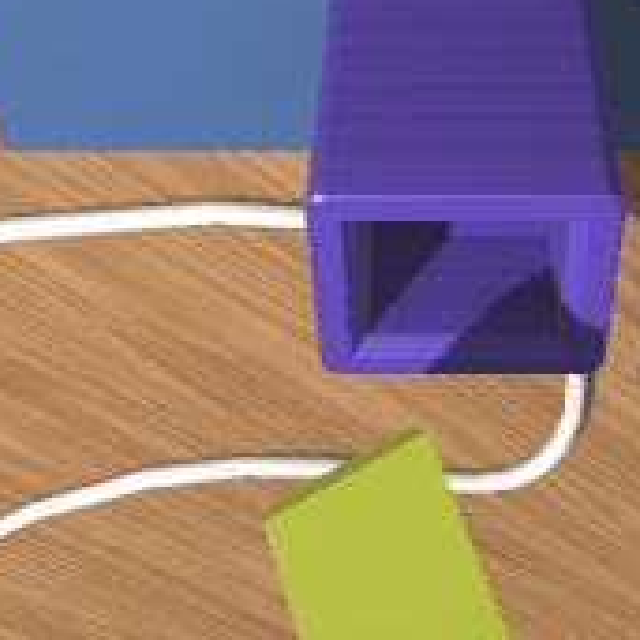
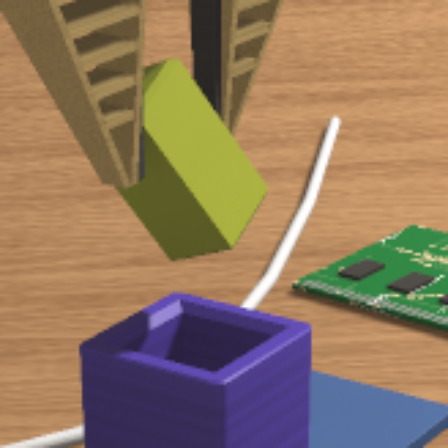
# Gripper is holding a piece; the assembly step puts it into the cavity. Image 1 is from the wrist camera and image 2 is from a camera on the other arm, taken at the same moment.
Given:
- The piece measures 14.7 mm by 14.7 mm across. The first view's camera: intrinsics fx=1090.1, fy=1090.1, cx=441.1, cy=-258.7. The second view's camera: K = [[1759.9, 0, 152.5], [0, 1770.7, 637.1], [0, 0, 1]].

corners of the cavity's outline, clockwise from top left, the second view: (114, 341), (181, 304), (277, 327), (212, 367)
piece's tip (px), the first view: (341, 469)
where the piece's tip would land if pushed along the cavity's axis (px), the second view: (222, 311)
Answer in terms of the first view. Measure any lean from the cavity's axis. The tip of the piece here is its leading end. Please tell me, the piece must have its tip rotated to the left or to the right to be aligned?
To the right.
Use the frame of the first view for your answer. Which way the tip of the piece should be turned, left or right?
It should be turned to the right.
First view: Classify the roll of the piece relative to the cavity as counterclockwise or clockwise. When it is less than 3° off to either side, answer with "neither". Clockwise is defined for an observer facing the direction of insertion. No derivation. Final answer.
neither
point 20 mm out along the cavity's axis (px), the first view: (467, 521)
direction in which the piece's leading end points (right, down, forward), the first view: [-0.43, -0.74, 0.51]
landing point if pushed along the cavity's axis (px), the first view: (353, 305)
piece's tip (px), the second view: (222, 228)
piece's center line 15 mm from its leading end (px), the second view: (173, 162)
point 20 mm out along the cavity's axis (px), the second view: (195, 221)
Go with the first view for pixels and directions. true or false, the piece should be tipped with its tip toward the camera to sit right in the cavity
false
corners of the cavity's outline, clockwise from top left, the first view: (357, 230), (571, 230), (559, 350), (365, 350)
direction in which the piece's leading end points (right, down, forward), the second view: [0.56, 0.62, 0.55]
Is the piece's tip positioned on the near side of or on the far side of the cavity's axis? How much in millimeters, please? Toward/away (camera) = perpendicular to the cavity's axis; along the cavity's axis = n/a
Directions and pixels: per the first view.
2 mm to the far side
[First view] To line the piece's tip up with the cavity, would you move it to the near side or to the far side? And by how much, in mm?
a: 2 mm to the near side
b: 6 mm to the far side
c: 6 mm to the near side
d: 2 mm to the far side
a
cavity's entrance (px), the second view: (196, 334)
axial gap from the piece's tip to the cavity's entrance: 15 mm
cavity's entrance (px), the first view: (463, 293)
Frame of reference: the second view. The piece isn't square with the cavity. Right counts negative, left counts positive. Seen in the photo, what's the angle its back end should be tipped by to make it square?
-33°
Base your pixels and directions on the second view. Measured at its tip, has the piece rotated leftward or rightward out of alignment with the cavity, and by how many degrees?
Rightward, 33°
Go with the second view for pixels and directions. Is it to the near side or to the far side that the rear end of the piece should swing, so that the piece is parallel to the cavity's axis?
far side
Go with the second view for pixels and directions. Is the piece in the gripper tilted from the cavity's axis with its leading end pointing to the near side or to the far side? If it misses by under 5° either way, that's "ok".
far side
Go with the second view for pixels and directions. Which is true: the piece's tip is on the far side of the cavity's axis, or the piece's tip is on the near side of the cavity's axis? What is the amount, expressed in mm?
10 mm to the far side
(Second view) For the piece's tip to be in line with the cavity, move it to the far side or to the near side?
near side
